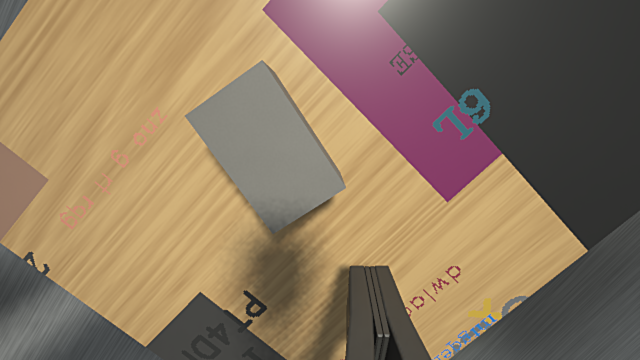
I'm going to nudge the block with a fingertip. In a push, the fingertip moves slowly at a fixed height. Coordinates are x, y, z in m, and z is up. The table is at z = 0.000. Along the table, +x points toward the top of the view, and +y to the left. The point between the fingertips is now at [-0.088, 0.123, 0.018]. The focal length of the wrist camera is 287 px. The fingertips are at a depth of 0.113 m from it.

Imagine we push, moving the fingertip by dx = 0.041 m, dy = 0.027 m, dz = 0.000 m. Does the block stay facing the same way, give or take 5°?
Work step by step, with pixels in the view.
The push goes from [366, 286] to [297, 186].
In the view, it goes mostly up.
The center of mass is at [273, 148].
The push's line passes through the center of mass.
Pushing up, through the center of mass, slides it with almost no turn.
Answer: Yes
